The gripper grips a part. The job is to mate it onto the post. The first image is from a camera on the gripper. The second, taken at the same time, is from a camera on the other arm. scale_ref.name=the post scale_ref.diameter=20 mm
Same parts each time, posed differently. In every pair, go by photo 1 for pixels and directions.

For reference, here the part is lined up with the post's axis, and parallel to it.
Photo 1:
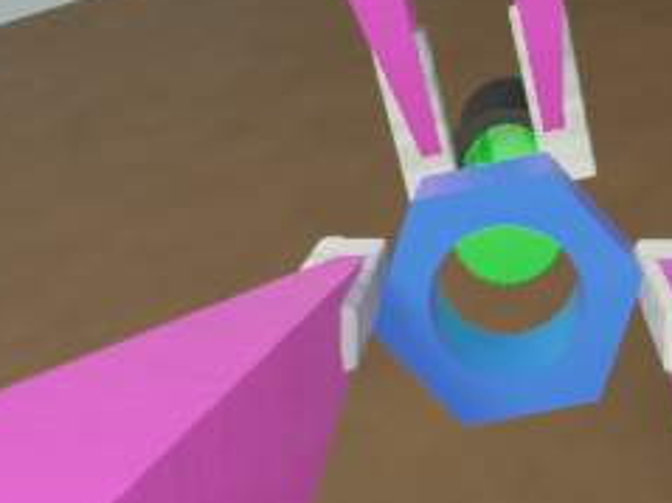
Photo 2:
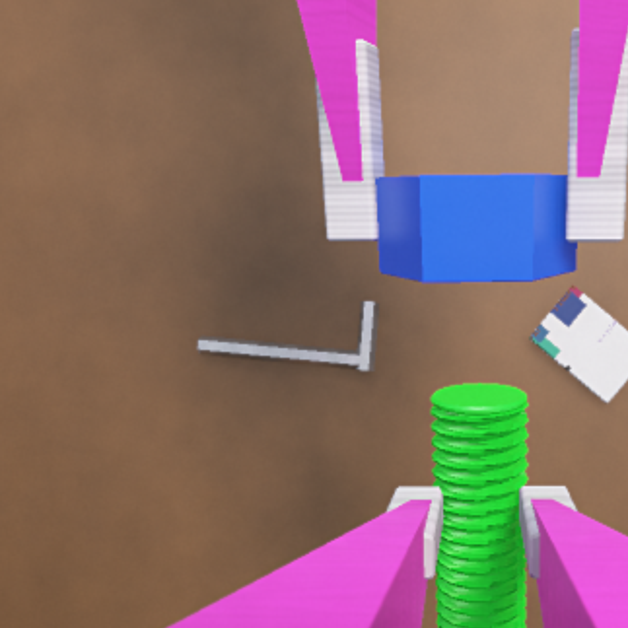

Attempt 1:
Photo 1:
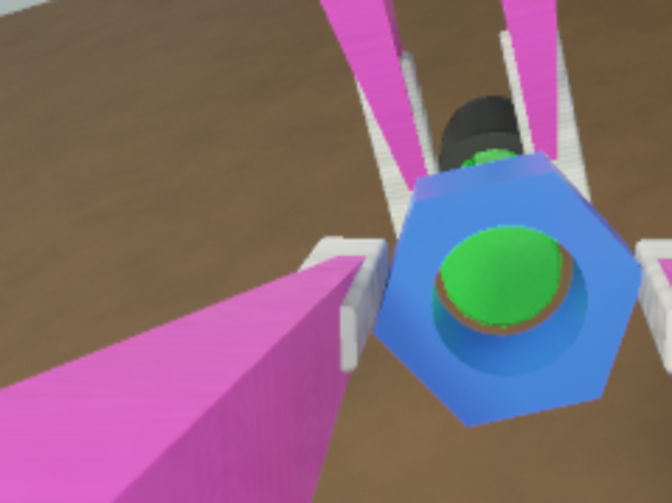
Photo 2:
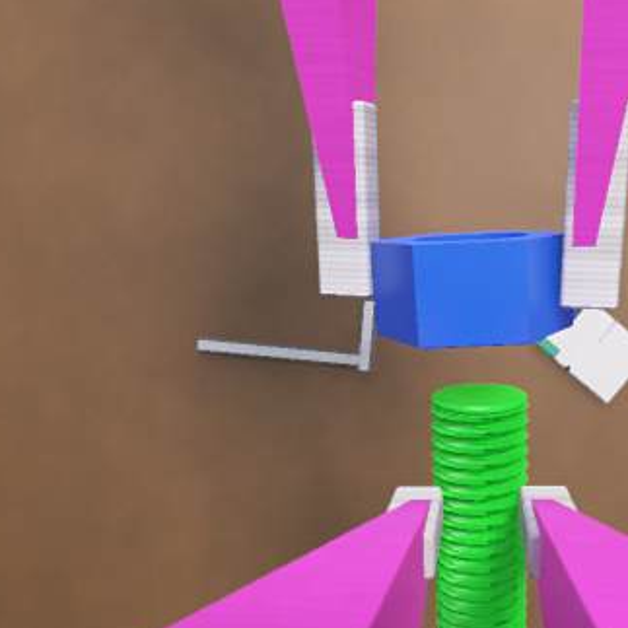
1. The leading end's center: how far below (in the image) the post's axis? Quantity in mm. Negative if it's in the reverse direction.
-4.0
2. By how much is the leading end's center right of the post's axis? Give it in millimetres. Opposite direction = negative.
-0.1
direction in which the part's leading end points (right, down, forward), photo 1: [-0.06, -0.21, 0.98]

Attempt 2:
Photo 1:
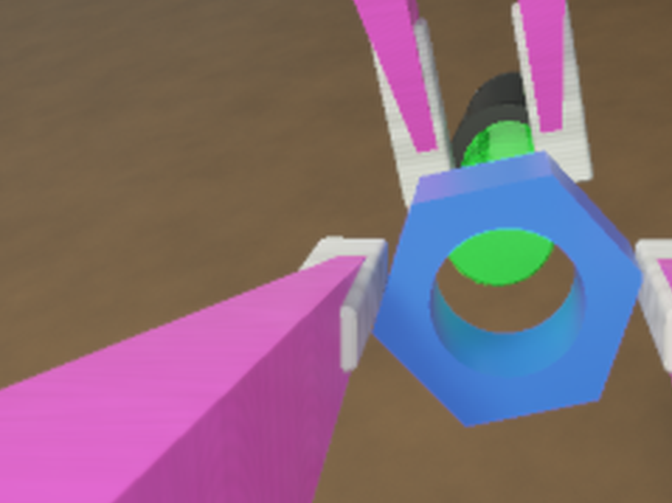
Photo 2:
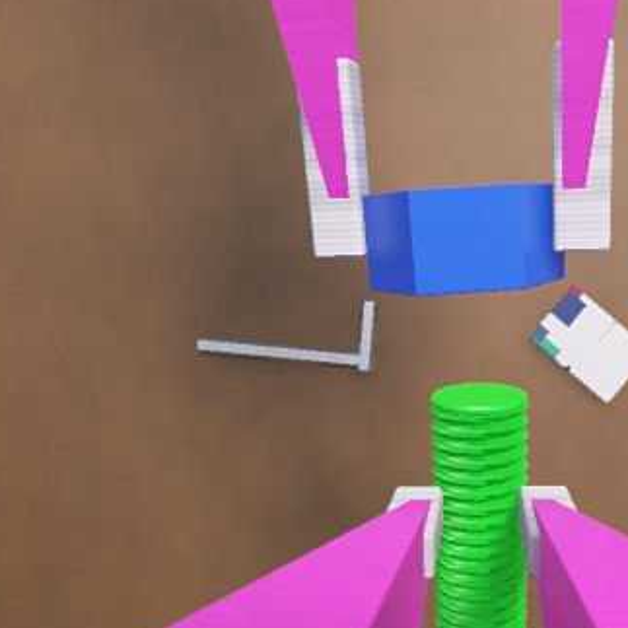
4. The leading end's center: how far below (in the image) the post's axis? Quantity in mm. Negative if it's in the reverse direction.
0.0
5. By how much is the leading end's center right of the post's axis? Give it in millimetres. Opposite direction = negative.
1.9
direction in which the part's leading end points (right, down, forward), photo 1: [-0.02, -0.24, 0.97]

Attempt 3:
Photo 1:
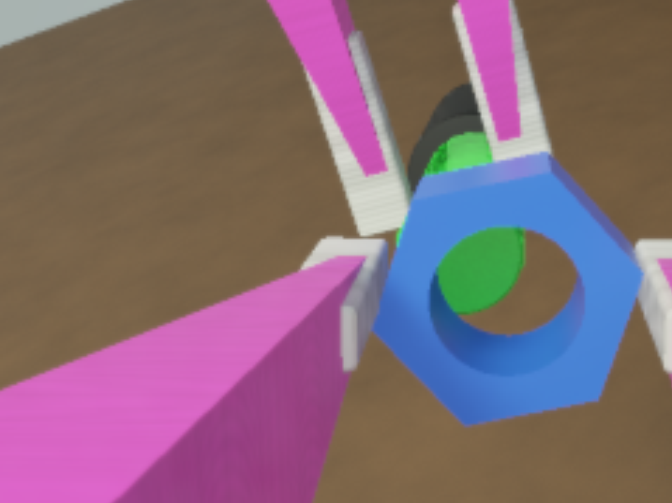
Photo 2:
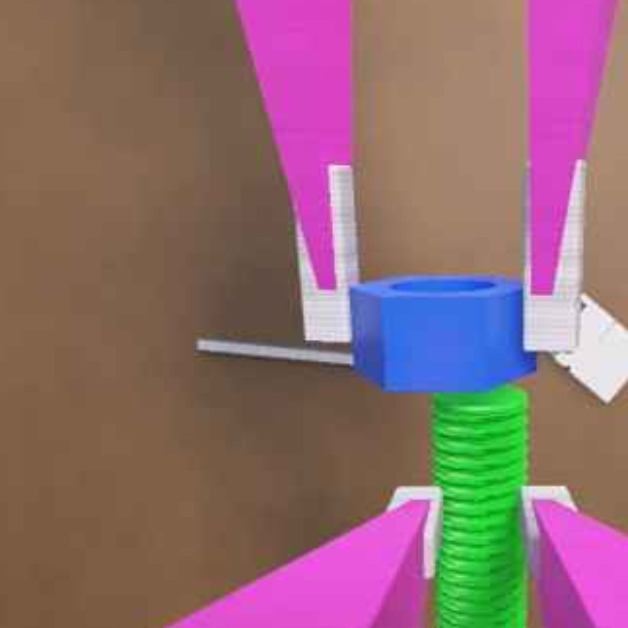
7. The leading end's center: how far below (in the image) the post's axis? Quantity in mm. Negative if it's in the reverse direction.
1.0
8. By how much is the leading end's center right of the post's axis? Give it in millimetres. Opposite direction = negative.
7.2
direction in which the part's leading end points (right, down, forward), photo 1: [0.01, -0.21, 0.98]

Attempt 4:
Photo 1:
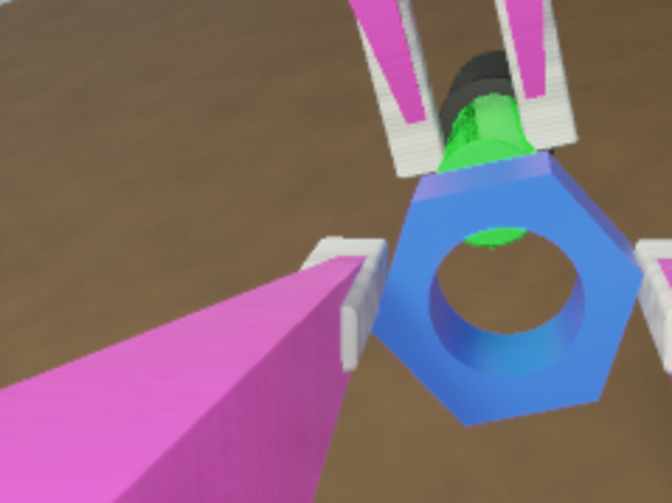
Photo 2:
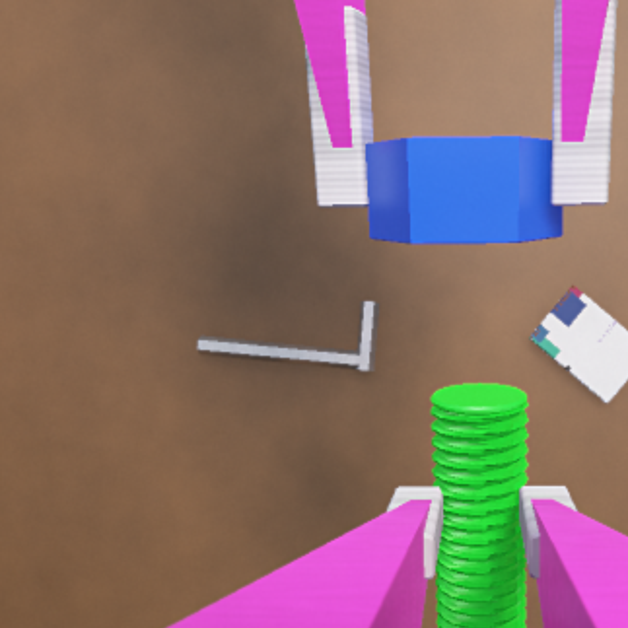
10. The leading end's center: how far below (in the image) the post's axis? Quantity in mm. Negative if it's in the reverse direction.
4.5
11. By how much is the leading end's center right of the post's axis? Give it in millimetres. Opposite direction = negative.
3.2
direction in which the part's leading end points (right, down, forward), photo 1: [0.01, -0.23, 0.97]
